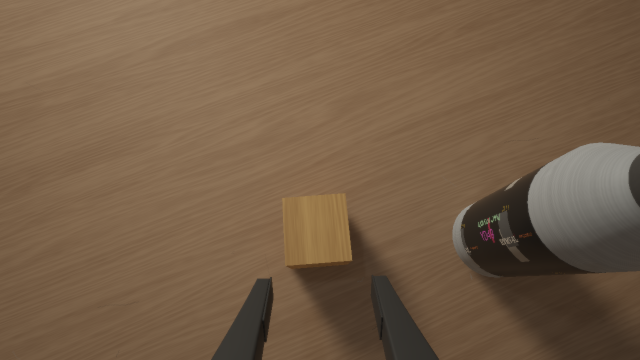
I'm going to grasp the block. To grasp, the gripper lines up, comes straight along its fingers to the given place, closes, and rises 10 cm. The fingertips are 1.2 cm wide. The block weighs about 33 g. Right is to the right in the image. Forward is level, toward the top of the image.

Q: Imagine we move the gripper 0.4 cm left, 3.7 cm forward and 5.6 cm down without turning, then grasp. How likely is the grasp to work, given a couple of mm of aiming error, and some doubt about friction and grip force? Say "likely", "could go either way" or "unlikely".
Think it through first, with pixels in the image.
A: Open fingertips: (280, 226) and (350, 225)
Their height above the table: 1.2 cm
Way in: clear.
The fingers overlap it by 3.7 cm from their tips.
Width at the pads: 3.7 cm
Once gripped, the pads press on it head-on.
Weight: about 33 g
Center of mass: (316, 233)
The pads can hold that.
Answer: likely

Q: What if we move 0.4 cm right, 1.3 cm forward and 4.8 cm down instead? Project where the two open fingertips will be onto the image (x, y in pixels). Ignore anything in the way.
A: (291, 264) and (366, 263)

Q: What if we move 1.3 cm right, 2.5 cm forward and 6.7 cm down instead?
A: (308, 247) and (376, 245)

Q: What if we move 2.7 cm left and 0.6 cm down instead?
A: (217, 287) and (312, 285)

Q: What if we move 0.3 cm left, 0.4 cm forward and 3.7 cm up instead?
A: (251, 276) and (377, 273)

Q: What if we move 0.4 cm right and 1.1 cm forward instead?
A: (281, 262) and (378, 260)

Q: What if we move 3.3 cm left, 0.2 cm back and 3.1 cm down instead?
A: (218, 290) and (301, 288)
